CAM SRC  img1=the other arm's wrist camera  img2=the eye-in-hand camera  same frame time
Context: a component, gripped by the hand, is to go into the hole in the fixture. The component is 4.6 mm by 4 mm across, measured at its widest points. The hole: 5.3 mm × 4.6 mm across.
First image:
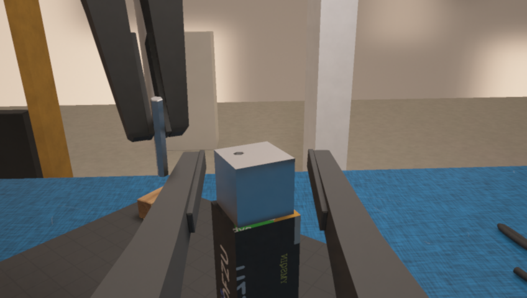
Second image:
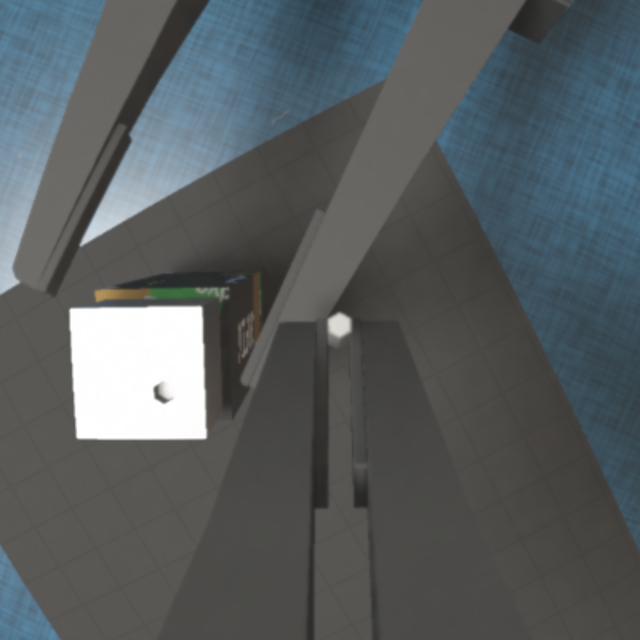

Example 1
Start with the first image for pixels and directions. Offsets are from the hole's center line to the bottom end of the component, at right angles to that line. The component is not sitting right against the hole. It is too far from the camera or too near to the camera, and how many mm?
Too near to the camera, by 22 mm.
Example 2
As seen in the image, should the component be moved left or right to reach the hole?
Right
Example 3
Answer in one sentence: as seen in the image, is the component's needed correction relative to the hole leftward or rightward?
Its needed correction is rightward.
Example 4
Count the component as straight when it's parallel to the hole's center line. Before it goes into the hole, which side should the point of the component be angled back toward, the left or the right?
It should be angled back toward the right.
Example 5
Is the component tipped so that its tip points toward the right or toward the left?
Its tip points toward the left.
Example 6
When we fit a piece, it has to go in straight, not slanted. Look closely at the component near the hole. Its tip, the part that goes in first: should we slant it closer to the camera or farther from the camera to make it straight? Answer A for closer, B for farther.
A
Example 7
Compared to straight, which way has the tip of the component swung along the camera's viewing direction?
Away from the camera
